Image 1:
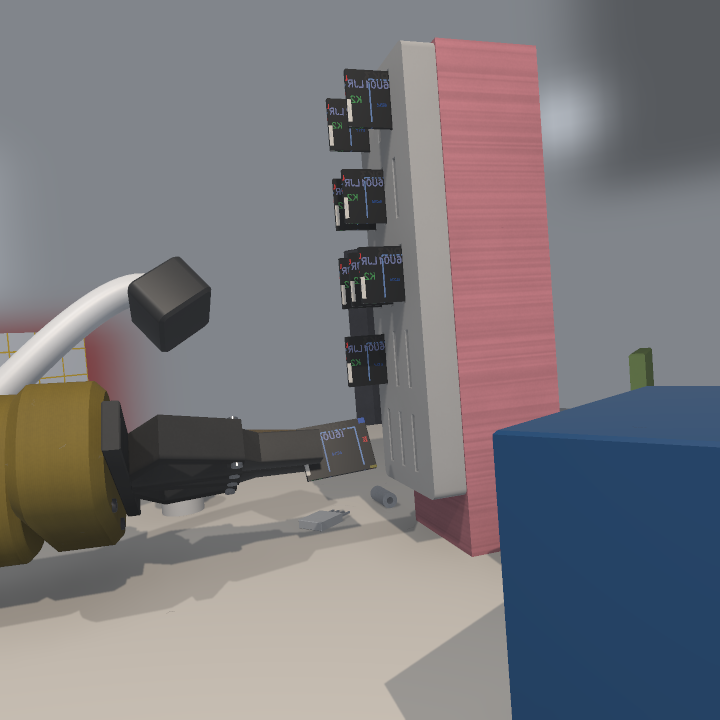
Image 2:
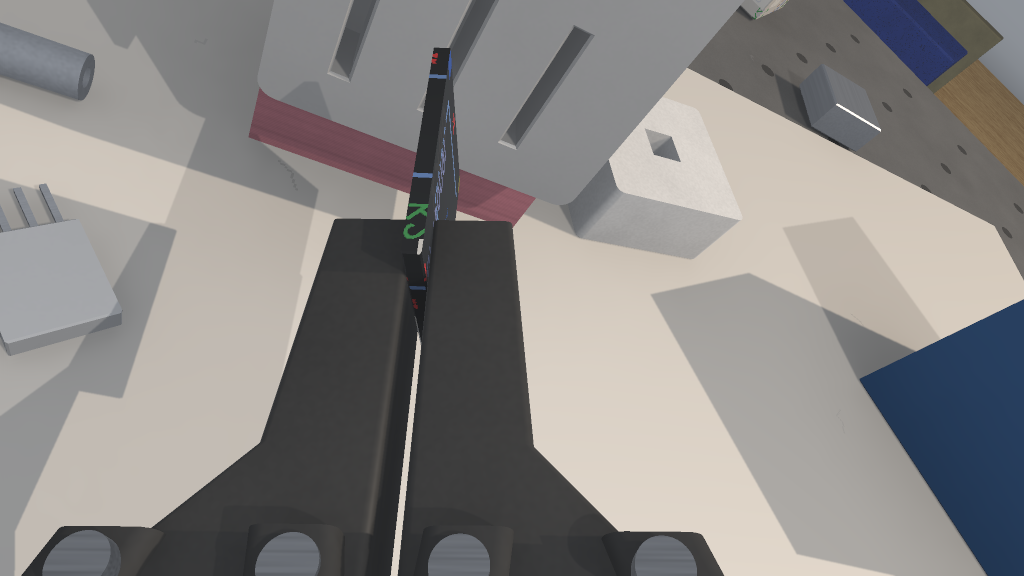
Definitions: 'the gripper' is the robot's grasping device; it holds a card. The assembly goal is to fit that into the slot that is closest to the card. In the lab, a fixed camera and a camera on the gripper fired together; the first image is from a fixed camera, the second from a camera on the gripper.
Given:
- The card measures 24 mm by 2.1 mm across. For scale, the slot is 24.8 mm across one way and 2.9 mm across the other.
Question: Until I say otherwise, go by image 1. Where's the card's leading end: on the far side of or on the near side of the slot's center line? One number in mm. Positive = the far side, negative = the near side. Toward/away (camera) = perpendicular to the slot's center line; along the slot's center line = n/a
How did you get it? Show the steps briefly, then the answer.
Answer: Image 1: leading end at [370, 442], slot at [402, 438]
Image 2: leading end at [448, 120], slot at [456, 55]
Let g be the gap along the axis, d the offset away from image 1's camera, and s the offset downward in image 1
s ≈ -0.3 mm
In image 1 it looks 14.7 mm out along the axis: 0.94 g + 0.35 d = 14.7
In image 2 it looks -0.1 mm across the axis (right is positive): -0.99 d - 0.13 s = -0.1
Solving: g = 15.6 mm, d = 0.1 mm
So: 0.1

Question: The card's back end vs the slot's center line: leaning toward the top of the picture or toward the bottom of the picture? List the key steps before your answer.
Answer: Leading end at [370, 442]
20 mm back along its center line: [327, 450]
If it were straight, that would be at [327, 447]
The difference has a component of 2.4 px toward the bottom of the picture
At about 2.26 px/mm, that's 2.4 / 2.26 = 1.1 mm
Its back end leans asin(1.1 / 20) = 3° that way, so its leading end points toward the top of the picture
So: down

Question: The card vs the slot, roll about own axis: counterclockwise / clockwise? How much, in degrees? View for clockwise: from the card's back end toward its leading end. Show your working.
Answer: Across its leading end, its midline runs from [363, 417] to [376, 467]
Matched to the slot, that would run from [366, 416] to [373, 468]
So it's rolled about 26° counterclockwise
So: 26 deg counterclockwise

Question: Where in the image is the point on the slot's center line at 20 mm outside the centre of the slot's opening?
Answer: [361, 444]

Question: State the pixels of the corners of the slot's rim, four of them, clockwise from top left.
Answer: [398, 411], [401, 412], [405, 465], [402, 464]

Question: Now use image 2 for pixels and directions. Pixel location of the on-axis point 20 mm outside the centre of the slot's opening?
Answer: [446, 142]

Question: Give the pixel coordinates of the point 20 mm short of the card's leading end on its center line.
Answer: [433, 232]

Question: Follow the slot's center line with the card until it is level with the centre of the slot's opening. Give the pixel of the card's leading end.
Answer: [456, 53]

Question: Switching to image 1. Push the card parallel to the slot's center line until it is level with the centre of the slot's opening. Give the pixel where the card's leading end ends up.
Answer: [401, 438]

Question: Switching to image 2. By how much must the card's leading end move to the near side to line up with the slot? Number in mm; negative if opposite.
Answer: -0.3
